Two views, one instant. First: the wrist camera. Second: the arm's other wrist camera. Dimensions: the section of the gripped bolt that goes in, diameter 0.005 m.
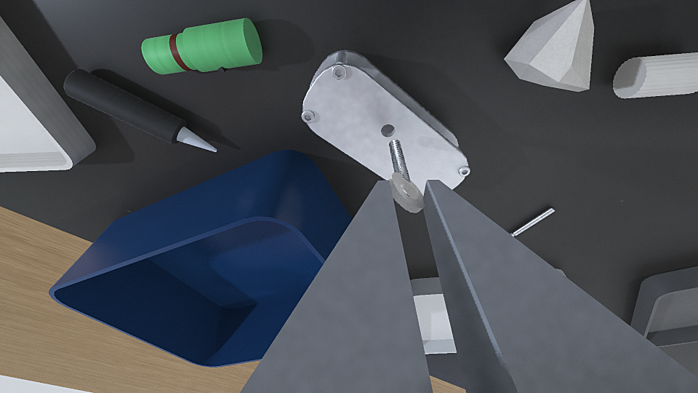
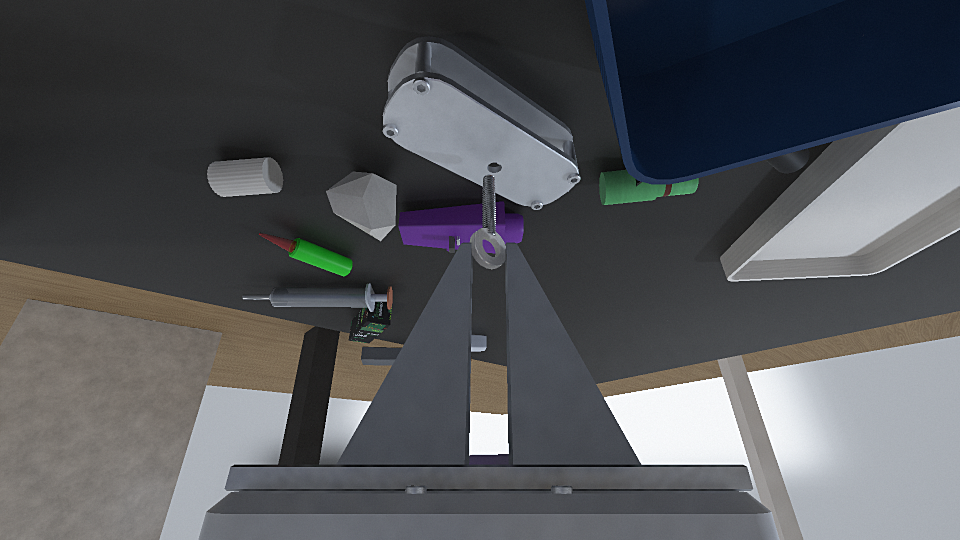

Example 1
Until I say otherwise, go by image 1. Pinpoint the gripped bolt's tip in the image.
(394, 144)
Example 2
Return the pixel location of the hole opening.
(388, 130)
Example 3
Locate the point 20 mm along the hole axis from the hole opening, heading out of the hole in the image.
(391, 155)
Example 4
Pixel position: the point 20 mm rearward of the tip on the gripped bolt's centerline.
(400, 171)
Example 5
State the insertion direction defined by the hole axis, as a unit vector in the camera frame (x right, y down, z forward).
[0.02, -0.66, 0.75]
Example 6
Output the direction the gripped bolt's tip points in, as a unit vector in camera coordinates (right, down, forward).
[-0.01, -0.65, 0.76]
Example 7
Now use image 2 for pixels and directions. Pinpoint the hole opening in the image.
(494, 167)
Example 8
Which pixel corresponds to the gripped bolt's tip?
(489, 178)
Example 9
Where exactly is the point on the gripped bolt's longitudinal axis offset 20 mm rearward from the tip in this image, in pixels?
(489, 220)
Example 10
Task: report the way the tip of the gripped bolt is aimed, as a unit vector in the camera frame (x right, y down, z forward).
[0.00, -0.89, 0.45]
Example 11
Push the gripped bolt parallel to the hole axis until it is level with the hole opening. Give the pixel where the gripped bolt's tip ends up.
(488, 164)
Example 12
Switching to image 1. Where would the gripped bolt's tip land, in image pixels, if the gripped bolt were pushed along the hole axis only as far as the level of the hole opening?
(393, 135)
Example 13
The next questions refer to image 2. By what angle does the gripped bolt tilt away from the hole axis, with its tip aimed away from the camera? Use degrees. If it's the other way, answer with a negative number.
-1
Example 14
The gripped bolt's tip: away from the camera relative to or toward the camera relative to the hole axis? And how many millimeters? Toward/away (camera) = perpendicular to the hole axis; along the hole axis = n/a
toward, 2 mm
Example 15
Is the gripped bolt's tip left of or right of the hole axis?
left
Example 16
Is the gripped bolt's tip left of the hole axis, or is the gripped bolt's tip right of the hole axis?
left
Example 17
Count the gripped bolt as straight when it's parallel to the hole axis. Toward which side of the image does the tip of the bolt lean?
Right
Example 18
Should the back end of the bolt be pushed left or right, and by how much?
Right, 2°
